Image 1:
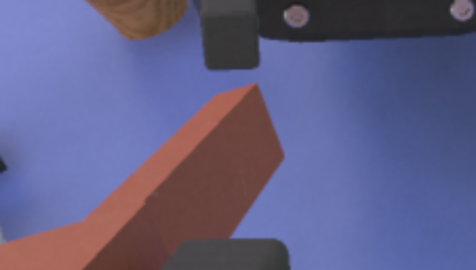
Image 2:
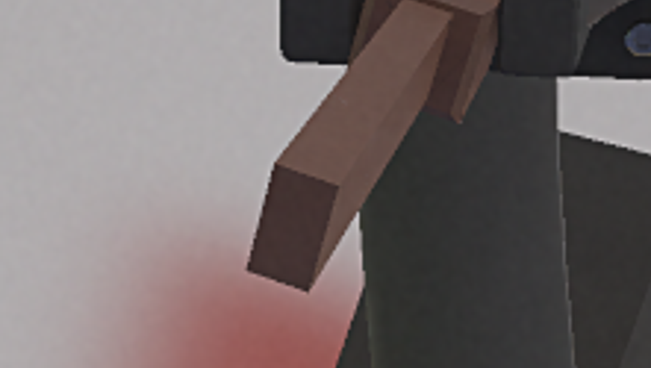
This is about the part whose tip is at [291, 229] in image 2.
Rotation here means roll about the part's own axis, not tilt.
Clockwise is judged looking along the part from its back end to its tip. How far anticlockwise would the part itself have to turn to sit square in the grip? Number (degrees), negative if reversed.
-16
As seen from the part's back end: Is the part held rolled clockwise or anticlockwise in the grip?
Anticlockwise
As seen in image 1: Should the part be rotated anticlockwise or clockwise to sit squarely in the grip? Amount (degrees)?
16° clockwise
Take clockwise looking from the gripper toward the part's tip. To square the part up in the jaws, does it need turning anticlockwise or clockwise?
Clockwise
